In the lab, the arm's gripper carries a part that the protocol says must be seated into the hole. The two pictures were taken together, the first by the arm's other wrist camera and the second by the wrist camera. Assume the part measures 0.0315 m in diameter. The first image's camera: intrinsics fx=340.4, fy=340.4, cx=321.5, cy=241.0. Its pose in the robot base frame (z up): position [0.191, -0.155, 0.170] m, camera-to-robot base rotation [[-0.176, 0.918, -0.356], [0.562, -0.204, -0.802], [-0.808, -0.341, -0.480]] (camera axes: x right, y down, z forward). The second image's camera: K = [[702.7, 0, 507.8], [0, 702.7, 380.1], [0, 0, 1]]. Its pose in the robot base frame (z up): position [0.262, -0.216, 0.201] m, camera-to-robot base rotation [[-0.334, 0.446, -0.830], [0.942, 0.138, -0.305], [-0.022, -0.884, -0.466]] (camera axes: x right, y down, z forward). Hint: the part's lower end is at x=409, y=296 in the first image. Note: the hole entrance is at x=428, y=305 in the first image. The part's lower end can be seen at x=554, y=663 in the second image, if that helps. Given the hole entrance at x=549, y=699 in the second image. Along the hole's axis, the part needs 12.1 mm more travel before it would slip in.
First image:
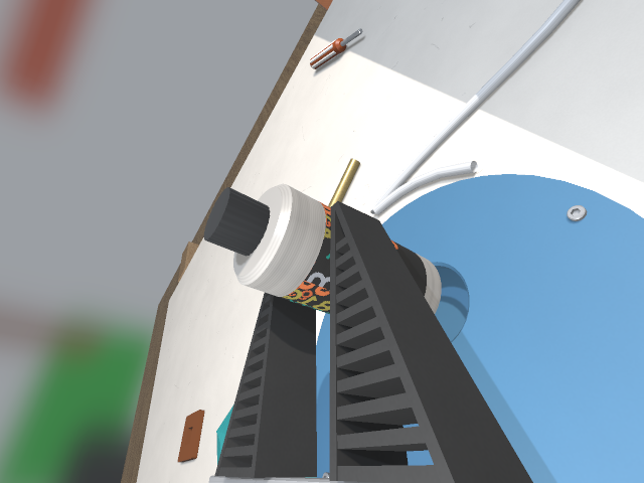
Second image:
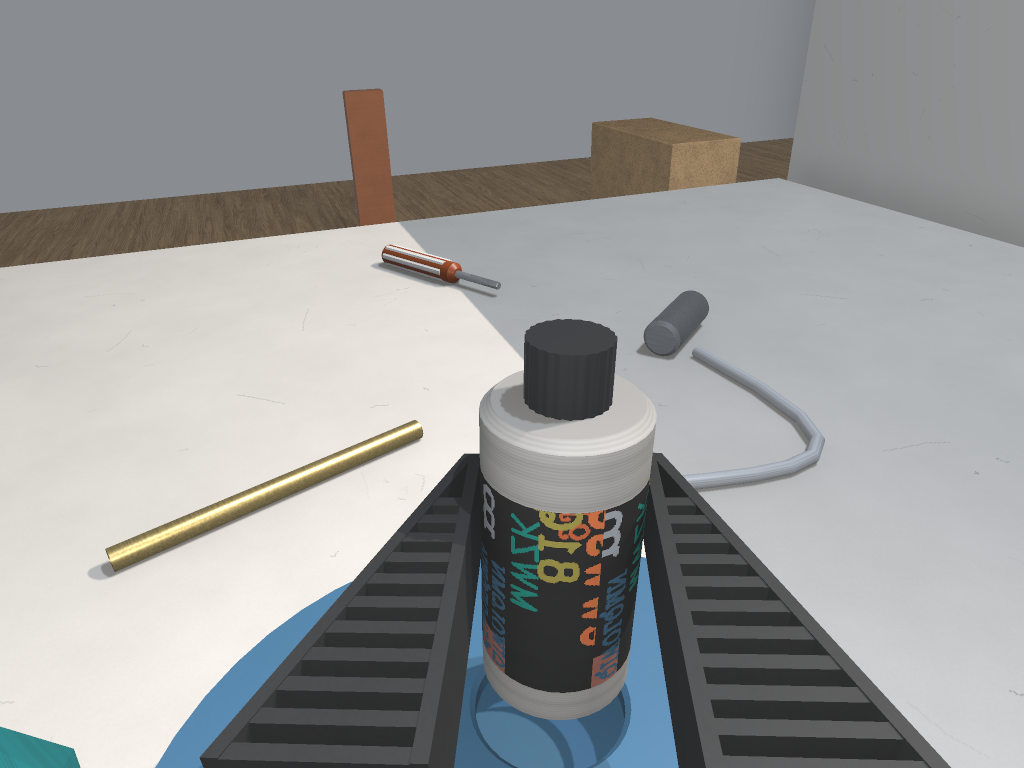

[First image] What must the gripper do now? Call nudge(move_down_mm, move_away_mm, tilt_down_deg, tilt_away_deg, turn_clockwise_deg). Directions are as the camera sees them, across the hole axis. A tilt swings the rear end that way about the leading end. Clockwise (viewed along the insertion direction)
nudge(0.5, 0.9, 2, 1, 0)
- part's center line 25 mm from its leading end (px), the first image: x=361, y=275
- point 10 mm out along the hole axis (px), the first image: x=411, y=298
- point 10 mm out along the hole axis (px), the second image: x=550, y=669
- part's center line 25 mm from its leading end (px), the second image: x=559, y=575
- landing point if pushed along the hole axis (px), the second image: x=554, y=700
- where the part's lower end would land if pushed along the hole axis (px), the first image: x=430, y=304
